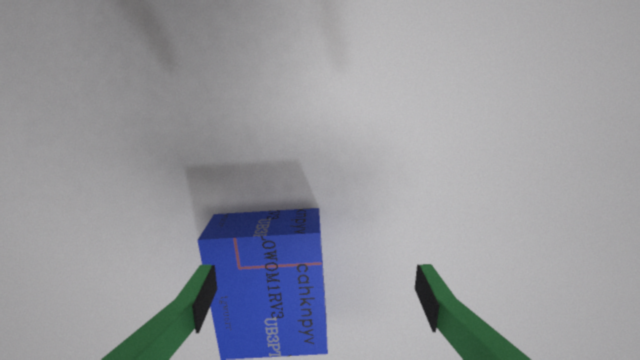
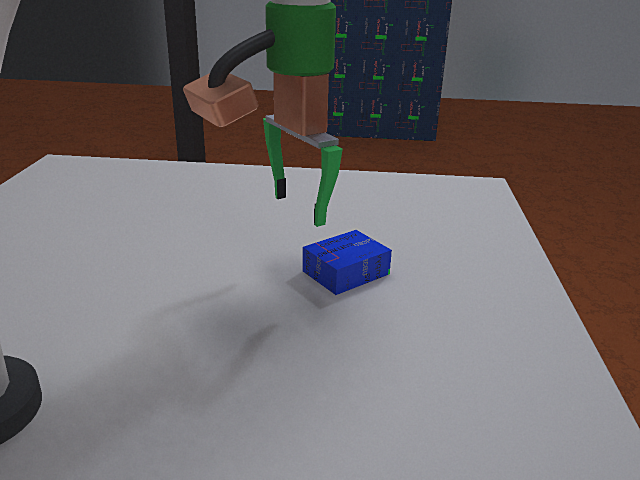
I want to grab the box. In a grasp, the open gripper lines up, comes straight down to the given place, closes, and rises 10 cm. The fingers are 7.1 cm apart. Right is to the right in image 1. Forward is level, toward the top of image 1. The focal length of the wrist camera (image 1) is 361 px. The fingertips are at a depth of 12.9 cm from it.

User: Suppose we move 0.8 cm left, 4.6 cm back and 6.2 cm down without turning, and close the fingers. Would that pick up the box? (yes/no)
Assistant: no

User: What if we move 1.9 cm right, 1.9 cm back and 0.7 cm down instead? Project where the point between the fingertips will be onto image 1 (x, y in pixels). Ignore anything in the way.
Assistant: [363, 307]

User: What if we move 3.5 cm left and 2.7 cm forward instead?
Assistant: [211, 208]
